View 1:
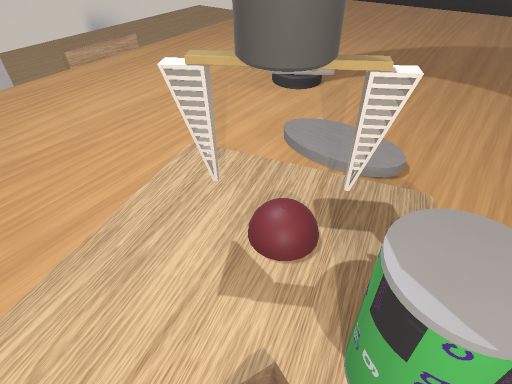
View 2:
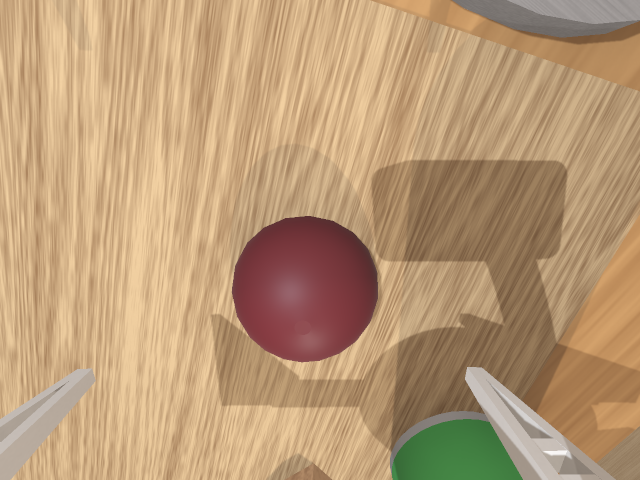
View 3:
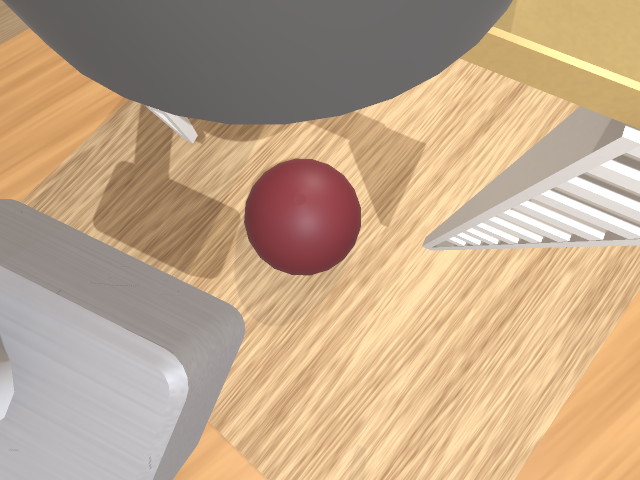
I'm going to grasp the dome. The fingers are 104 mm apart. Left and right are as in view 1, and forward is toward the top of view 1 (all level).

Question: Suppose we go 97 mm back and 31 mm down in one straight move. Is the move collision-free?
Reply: No.
